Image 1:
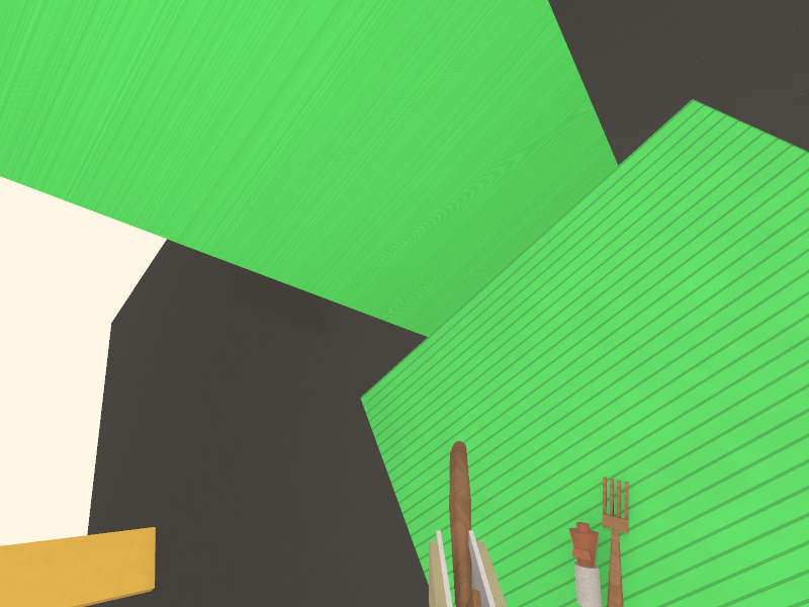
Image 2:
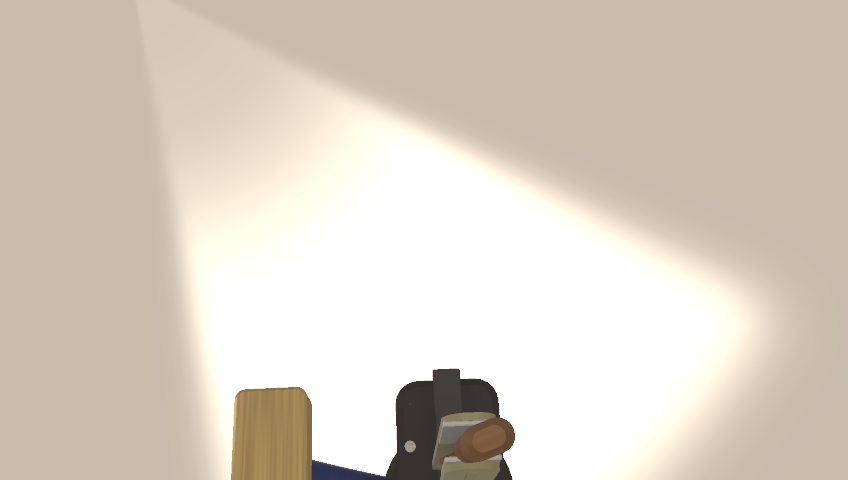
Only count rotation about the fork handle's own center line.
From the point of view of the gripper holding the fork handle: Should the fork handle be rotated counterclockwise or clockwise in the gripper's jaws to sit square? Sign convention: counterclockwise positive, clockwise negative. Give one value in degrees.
19
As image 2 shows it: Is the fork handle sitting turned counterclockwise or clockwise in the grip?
counterclockwise
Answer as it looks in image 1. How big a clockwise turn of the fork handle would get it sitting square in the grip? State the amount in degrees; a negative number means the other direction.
-19
